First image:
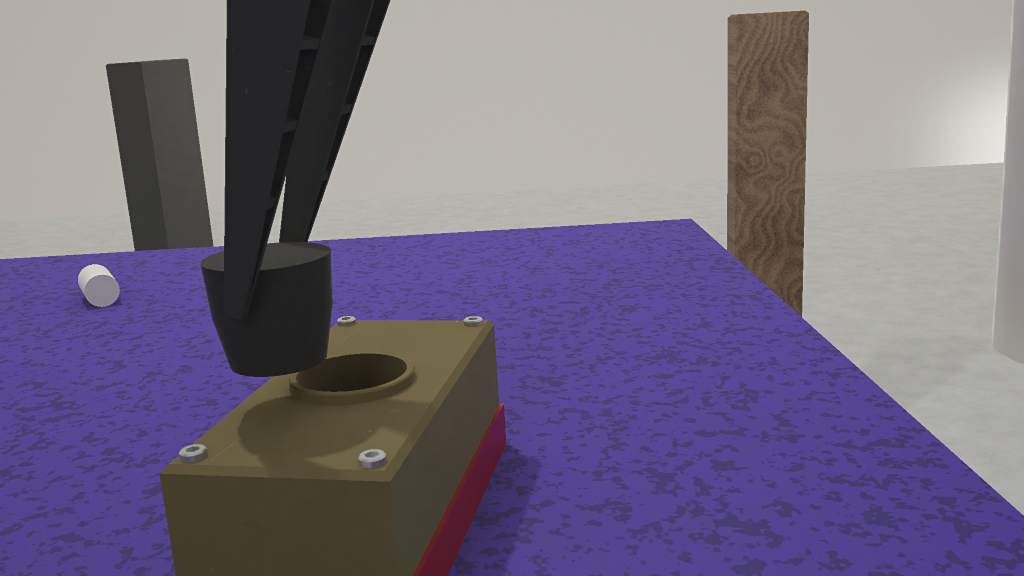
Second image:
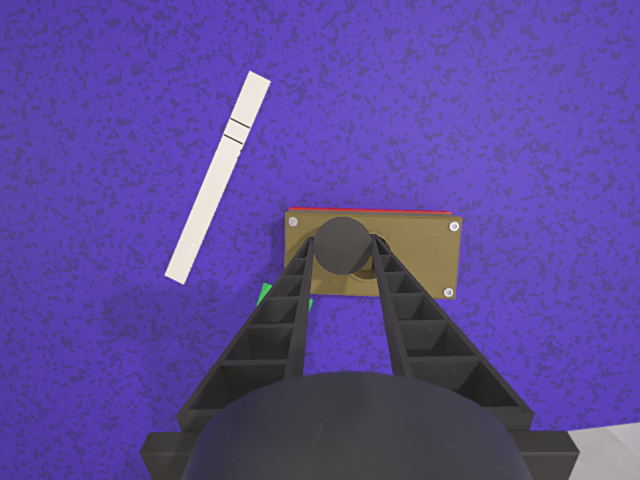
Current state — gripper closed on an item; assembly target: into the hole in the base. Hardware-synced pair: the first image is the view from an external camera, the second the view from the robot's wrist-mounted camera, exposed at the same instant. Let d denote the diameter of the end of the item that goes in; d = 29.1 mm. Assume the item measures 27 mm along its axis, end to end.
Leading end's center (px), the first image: (279, 360)
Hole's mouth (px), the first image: (351, 371)
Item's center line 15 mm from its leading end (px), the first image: (272, 302)
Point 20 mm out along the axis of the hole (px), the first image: (344, 299)
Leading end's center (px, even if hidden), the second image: (342, 238)
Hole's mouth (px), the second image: (368, 256)
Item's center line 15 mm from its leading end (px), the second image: (342, 242)
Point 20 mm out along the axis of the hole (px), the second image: (370, 263)
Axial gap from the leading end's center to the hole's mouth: 9 mm
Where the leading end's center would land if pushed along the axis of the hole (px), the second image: (342, 236)
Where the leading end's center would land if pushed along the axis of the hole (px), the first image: (283, 393)
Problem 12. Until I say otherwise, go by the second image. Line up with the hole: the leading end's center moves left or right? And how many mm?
16 mm right
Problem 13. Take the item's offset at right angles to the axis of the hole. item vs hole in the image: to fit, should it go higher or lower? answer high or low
low
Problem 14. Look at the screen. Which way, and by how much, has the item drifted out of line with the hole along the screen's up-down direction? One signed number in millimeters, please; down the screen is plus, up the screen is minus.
-13 mm
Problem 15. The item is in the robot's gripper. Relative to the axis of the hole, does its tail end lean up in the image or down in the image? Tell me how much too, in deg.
0.0°
